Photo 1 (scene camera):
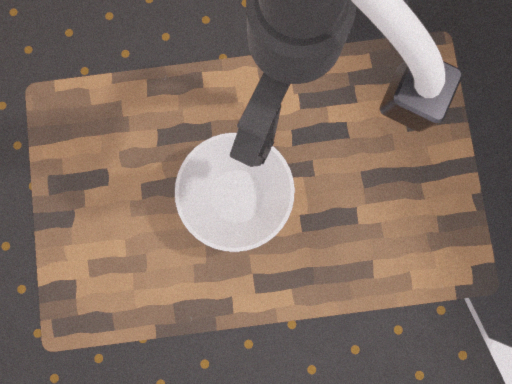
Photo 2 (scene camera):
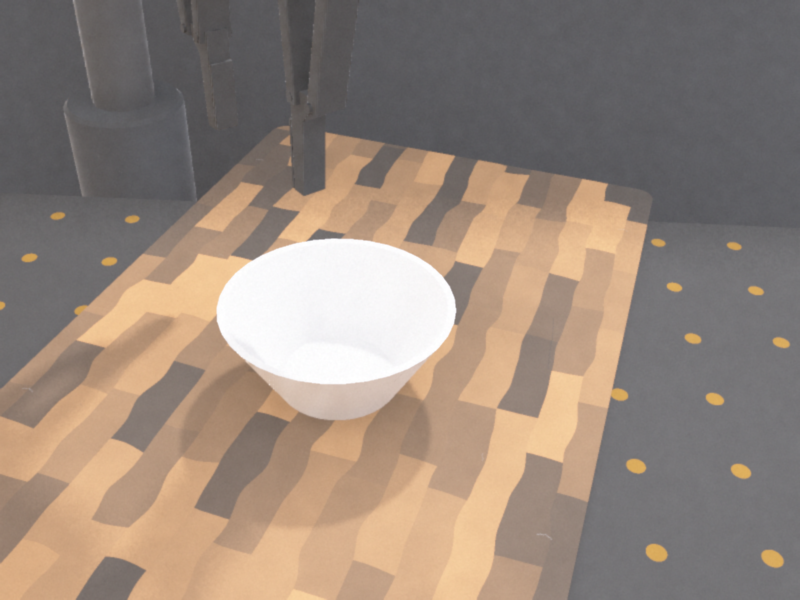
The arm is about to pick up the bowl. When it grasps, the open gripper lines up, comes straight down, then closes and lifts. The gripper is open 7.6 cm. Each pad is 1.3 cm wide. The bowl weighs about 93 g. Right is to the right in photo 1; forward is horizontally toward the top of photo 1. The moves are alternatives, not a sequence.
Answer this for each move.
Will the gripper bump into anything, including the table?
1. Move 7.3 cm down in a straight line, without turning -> Yes
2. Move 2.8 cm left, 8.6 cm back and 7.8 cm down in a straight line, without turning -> Yes
